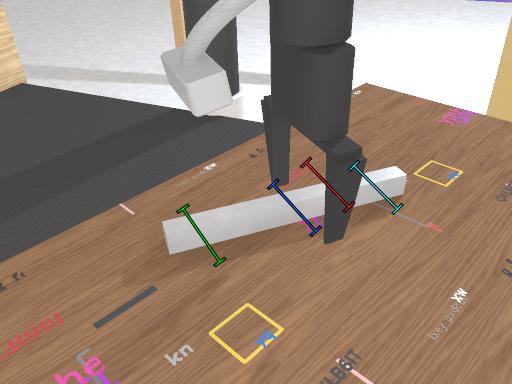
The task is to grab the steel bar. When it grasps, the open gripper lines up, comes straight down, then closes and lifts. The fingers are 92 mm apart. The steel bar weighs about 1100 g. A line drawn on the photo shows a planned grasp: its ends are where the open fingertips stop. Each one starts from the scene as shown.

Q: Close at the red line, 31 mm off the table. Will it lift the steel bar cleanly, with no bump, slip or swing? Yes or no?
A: No

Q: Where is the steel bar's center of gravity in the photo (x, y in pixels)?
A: [291, 206]

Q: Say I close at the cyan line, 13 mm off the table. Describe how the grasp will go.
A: It swings in the fingers, since they grip too far from its center of mass.

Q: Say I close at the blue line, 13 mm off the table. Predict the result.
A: It's held firmly, and lifts cleanly.
